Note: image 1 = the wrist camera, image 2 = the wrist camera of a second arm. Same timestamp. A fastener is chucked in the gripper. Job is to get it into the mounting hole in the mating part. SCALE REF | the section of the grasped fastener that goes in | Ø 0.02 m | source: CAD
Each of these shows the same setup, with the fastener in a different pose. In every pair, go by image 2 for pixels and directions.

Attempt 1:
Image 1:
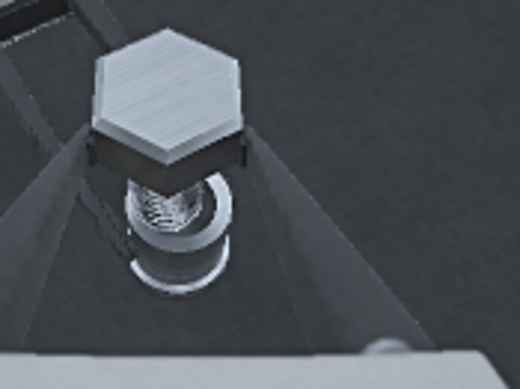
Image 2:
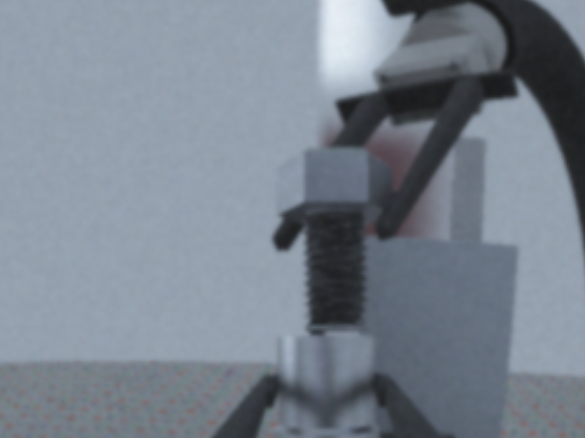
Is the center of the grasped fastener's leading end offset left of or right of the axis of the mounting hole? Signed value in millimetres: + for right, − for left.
3.1
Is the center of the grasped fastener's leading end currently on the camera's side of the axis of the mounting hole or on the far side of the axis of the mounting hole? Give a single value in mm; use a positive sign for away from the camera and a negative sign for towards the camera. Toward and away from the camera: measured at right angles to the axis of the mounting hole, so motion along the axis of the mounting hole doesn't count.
-1.7
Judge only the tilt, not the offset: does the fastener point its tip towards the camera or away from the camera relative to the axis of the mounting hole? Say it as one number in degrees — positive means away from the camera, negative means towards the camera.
0
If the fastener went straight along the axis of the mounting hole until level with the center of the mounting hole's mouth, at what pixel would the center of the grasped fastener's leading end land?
[335, 336]

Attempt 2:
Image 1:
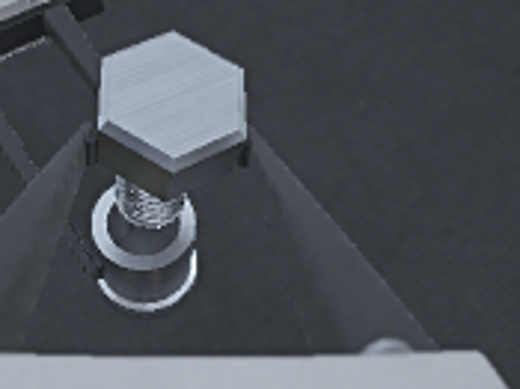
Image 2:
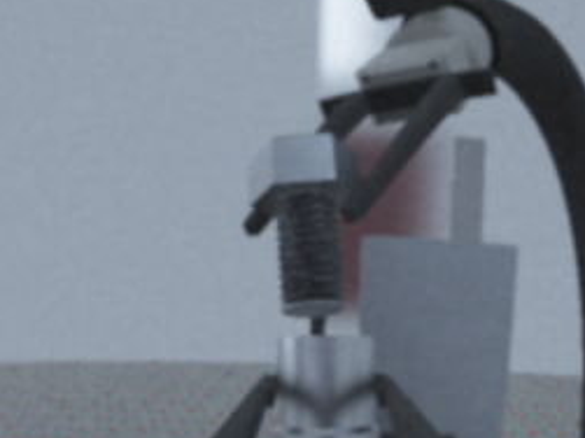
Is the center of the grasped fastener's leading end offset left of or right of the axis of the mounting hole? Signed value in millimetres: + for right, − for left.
-3.7
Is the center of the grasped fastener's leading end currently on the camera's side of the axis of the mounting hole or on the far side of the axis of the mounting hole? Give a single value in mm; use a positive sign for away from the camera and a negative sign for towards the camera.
-2.7
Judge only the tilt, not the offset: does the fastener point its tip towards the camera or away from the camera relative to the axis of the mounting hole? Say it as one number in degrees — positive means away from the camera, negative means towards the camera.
-7
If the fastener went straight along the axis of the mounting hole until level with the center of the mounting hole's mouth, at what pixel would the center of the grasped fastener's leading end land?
[313, 336]

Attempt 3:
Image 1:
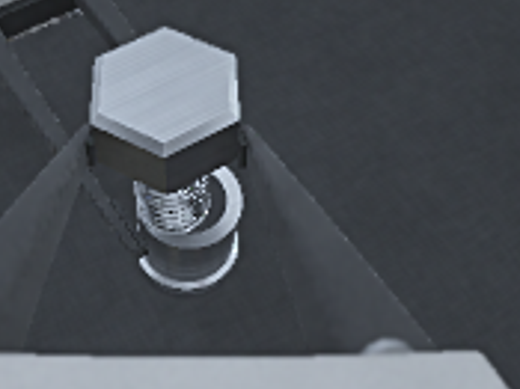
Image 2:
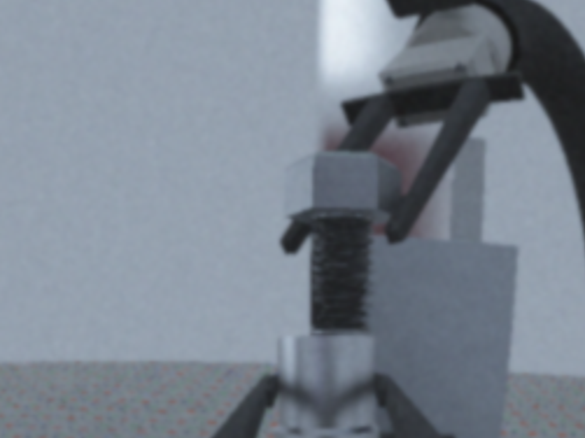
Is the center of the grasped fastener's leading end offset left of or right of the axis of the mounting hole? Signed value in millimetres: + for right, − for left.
4.8
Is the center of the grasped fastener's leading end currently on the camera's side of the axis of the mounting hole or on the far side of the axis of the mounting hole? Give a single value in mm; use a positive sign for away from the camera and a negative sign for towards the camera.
-0.5
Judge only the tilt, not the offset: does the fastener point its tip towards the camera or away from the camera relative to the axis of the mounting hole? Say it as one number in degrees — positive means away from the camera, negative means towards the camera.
4
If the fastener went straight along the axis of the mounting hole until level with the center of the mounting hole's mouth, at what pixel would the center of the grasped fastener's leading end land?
[341, 336]

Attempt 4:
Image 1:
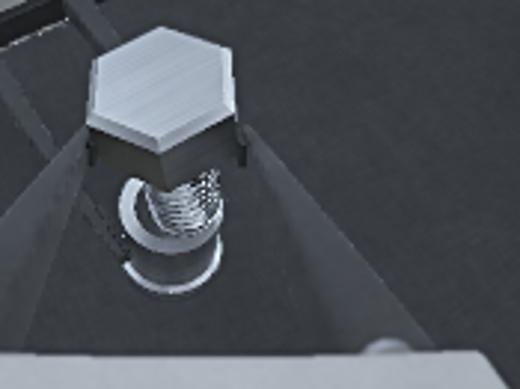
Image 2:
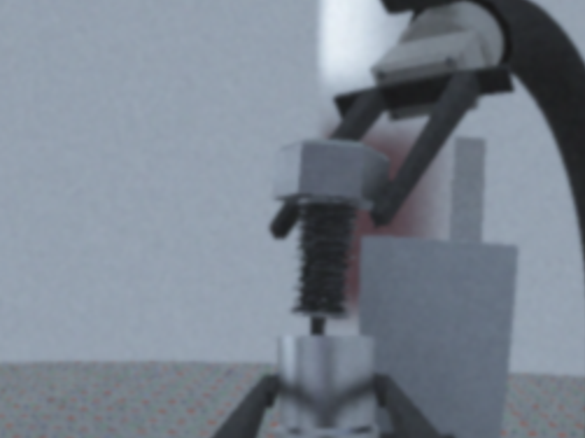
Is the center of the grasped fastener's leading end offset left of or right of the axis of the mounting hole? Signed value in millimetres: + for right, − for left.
-1.7
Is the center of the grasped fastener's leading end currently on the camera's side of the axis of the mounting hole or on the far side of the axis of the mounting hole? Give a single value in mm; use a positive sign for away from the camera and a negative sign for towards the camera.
5.2
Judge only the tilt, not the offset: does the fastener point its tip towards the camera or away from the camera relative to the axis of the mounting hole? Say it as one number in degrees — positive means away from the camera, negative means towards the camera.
7
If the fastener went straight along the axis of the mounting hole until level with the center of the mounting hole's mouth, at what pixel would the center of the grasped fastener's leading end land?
[320, 337]

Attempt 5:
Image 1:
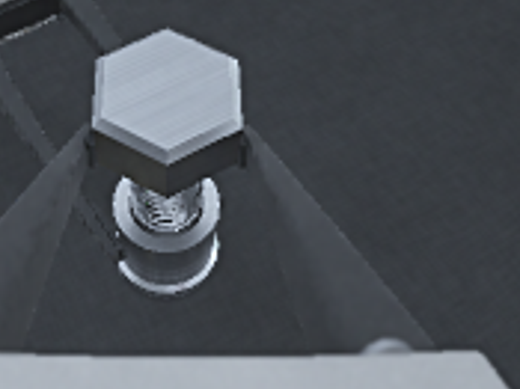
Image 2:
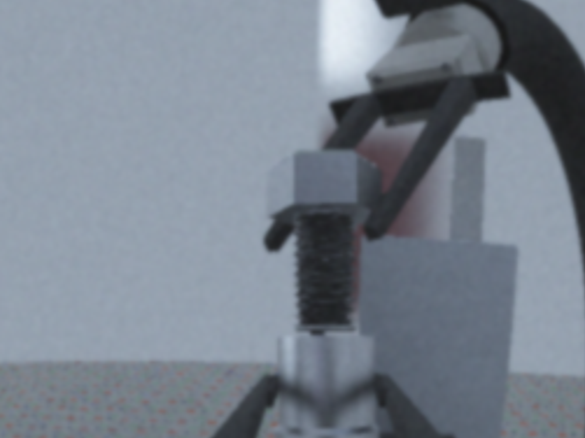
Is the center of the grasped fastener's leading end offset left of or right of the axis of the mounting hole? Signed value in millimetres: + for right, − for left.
0.0
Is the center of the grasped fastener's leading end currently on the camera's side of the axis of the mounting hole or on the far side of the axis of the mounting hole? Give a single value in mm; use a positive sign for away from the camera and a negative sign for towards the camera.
0.0
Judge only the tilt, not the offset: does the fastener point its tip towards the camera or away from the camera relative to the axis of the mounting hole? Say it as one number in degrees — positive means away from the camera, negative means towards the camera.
0
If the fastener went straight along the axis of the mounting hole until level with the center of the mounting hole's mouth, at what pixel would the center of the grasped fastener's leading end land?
[325, 337]

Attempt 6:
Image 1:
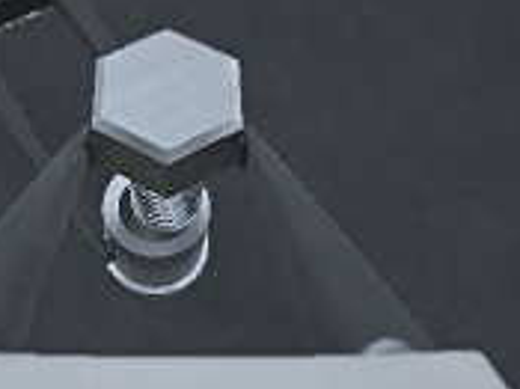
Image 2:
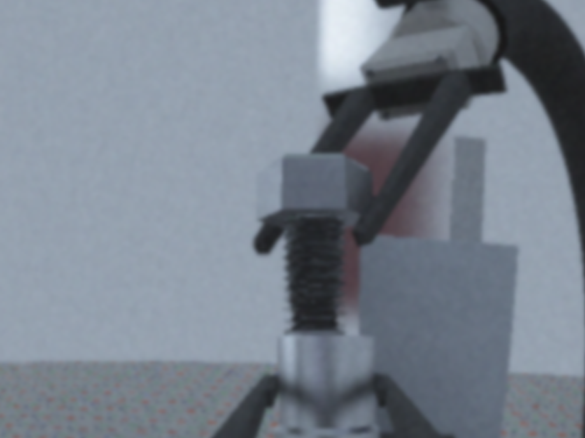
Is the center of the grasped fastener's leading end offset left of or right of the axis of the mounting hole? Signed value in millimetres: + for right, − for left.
-3.2
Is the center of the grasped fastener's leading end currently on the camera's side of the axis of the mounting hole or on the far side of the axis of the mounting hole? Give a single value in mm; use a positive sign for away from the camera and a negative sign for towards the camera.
-0.1
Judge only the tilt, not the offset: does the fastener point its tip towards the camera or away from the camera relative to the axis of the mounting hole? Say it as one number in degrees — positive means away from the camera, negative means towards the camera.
2
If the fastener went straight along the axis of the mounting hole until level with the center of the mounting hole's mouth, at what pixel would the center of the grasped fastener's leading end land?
[315, 337]
